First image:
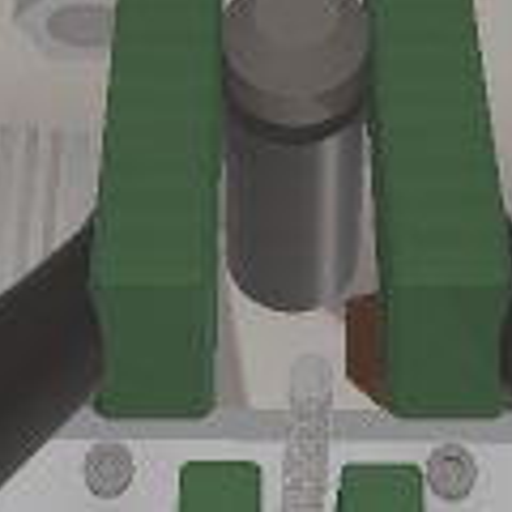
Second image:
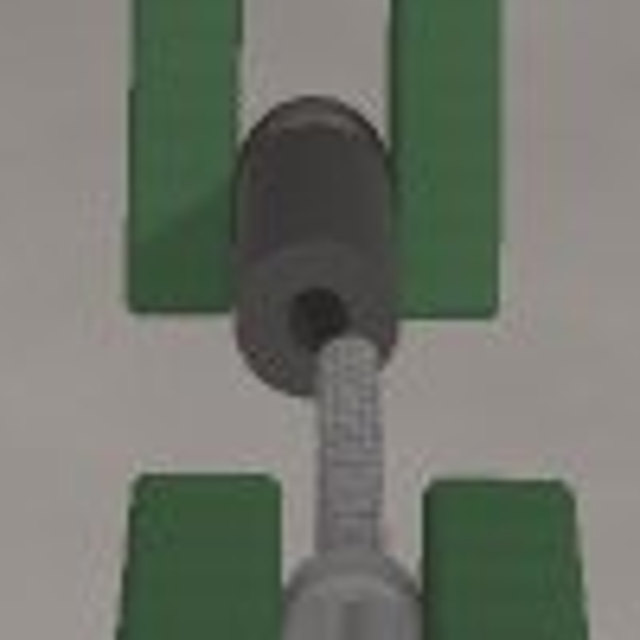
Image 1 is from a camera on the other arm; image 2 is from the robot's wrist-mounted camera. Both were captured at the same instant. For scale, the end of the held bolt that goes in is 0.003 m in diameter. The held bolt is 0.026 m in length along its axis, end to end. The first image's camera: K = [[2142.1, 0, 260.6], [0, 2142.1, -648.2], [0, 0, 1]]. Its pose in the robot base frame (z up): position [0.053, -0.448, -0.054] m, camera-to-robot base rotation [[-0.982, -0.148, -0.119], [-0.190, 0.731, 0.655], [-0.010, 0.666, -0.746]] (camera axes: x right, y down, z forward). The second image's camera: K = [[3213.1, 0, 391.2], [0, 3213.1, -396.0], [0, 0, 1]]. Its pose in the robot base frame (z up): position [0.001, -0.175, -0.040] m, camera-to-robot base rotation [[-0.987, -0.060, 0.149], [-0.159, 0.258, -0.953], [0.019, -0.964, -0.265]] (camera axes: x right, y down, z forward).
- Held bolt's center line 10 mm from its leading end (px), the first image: [306, 449]
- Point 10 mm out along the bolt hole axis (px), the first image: [290, 333]
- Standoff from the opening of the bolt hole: 11 mm
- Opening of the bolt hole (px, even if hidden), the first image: [292, 248]
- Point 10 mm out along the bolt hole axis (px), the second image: [319, 403]
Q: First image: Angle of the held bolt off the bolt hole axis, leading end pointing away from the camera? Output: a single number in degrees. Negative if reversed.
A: -1
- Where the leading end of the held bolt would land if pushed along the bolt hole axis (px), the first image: [313, 283]
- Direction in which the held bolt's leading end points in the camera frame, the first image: [0.02, -0.80, -0.60]
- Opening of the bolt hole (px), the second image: [317, 320]
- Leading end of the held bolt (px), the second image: [349, 363]
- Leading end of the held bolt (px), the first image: [311, 374]
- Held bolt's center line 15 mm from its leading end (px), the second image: [350, 511]
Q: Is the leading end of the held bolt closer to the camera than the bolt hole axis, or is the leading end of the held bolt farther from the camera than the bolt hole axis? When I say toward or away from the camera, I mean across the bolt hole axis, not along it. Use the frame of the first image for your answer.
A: Closer
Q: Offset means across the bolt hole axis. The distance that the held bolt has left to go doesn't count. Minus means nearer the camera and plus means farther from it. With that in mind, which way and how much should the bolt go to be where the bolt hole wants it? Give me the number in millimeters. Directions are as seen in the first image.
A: +2 mm
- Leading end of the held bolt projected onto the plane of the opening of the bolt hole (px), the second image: [344, 276]
